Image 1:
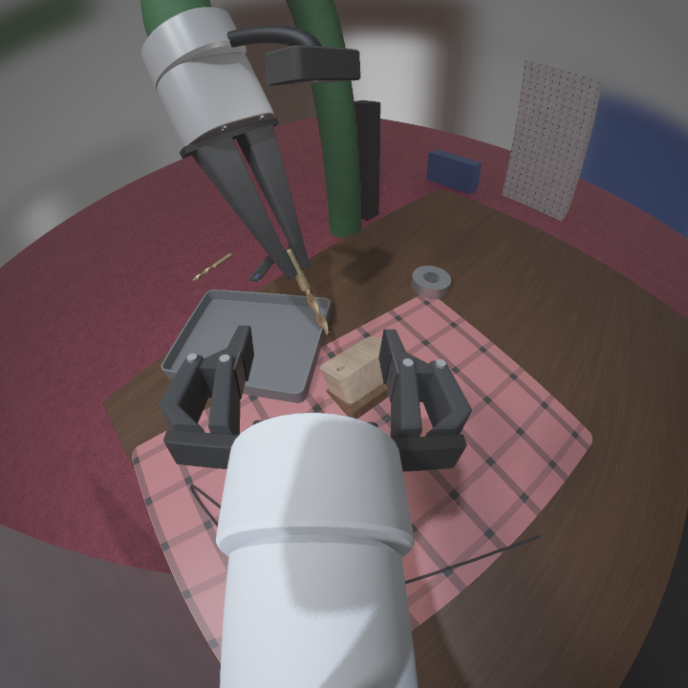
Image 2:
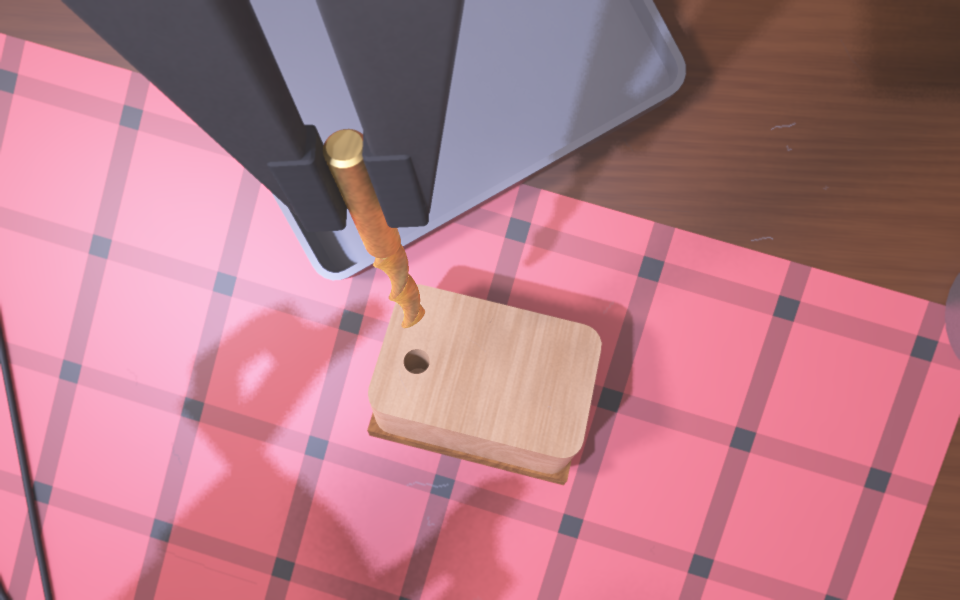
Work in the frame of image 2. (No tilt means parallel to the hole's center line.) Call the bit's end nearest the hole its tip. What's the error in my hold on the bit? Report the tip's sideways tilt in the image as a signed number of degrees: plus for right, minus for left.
6°
